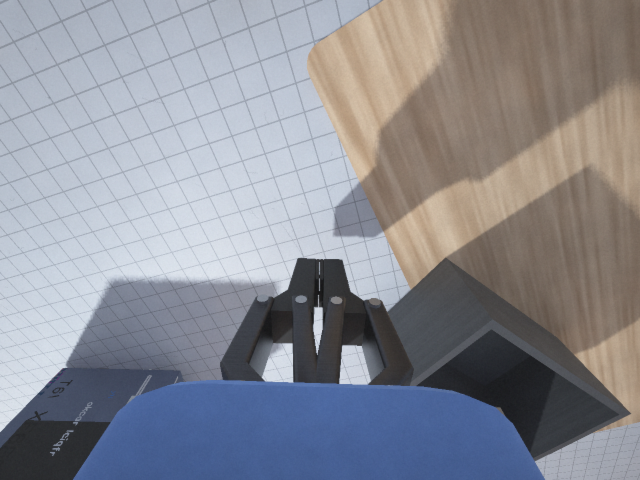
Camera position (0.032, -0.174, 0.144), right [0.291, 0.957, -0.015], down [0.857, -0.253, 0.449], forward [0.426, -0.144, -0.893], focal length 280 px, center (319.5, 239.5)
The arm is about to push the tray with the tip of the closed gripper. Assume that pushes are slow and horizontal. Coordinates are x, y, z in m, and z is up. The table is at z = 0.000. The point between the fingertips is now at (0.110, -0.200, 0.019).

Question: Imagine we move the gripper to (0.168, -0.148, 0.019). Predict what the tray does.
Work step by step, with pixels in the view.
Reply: The push goes from (319, 272) to (431, 330).
In the view, it goes mostly right.
The center of mass is at (482, 356).
The push's line passes through the center of mass.
Pushing right, through the center of mass, slides it with almost no turn.
Answer: It slides along with almost no turn.
